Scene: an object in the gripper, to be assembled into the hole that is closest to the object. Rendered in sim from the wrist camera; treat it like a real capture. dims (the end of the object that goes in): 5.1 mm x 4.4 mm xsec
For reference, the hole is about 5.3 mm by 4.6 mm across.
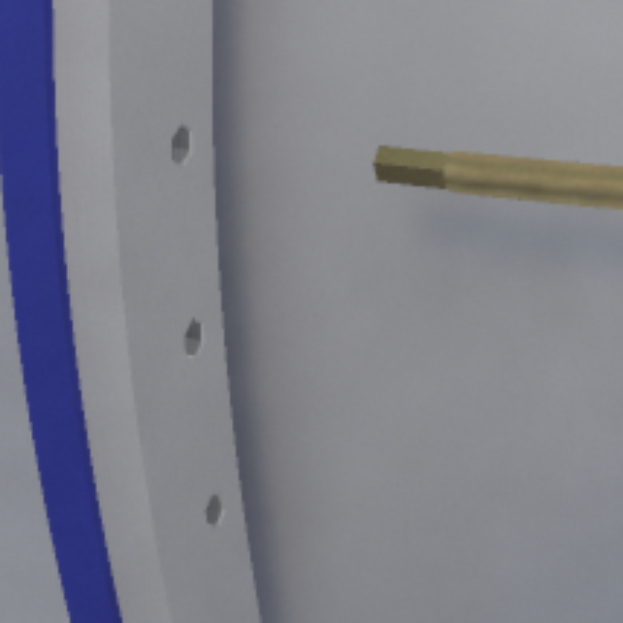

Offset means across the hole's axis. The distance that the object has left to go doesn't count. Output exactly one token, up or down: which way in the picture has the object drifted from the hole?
up
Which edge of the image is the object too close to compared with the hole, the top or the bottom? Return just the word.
top
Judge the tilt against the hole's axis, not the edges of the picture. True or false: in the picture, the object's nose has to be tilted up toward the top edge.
True
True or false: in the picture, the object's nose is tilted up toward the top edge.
False
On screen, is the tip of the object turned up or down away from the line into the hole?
down
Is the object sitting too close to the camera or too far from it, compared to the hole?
Too close
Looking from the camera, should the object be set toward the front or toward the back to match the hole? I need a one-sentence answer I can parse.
It should be set toward the back.
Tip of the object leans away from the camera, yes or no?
Yes
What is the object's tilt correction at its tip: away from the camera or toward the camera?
The tip needs 4° toward the camera.
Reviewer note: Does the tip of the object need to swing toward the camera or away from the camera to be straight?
The tip needs to swing 4° toward the camera.
